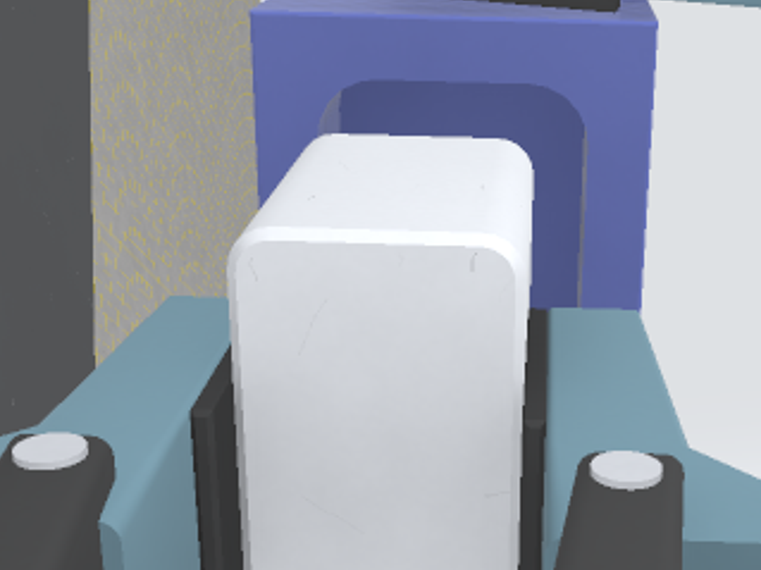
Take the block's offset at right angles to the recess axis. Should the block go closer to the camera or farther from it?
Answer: Closer
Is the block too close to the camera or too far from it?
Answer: Too far
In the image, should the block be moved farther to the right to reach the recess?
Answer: Yes
